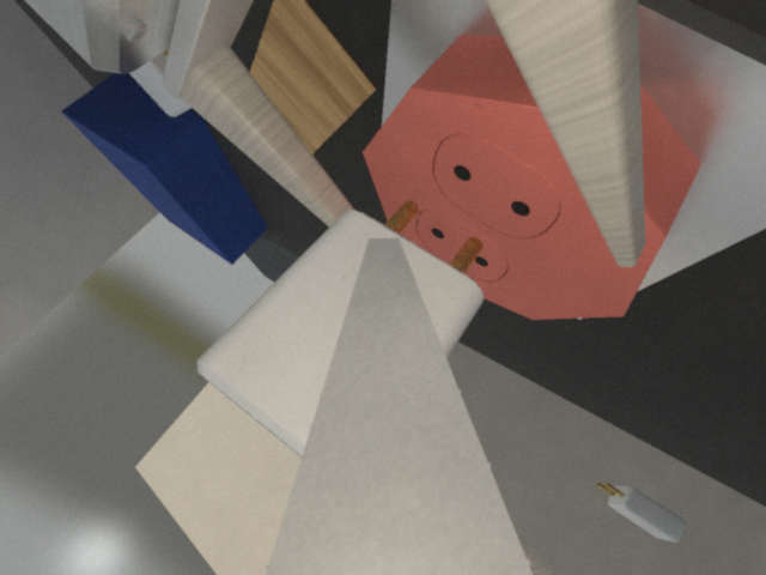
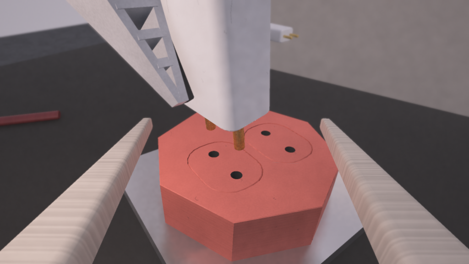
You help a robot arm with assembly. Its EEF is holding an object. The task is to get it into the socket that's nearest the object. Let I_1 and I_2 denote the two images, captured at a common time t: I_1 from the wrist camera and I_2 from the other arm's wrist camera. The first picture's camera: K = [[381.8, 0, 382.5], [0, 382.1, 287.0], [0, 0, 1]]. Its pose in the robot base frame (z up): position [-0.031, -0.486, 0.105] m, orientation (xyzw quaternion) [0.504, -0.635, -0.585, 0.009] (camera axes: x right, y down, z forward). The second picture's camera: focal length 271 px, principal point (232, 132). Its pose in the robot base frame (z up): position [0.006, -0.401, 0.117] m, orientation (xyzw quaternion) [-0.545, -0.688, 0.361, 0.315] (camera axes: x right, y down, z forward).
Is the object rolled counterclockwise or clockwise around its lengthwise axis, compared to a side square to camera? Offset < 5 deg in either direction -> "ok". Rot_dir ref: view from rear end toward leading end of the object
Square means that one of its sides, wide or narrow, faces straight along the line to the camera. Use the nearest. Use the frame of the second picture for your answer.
Counterclockwise
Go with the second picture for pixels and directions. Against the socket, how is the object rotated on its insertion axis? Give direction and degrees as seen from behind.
Anticlockwise 4°
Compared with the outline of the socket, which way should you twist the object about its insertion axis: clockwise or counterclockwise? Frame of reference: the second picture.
Twist it clockwise.
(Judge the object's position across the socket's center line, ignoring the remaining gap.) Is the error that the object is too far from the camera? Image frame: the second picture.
No
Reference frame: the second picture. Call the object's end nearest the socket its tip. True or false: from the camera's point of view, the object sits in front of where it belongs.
True
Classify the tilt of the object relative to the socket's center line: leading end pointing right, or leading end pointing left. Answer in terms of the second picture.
Right
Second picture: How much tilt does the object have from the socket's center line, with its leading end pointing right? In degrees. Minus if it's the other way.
+6
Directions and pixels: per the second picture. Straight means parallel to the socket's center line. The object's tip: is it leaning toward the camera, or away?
away
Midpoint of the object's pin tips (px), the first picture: (443, 223)
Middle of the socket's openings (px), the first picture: (490, 190)
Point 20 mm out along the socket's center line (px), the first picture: (453, 241)
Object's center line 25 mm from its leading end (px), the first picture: (389, 292)
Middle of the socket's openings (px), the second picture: (224, 164)
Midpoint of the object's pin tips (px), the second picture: (224, 137)
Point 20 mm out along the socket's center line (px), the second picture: (225, 129)
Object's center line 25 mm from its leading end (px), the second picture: (218, 85)
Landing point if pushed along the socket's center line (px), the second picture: (223, 172)
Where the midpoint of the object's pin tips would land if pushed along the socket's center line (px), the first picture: (481, 174)
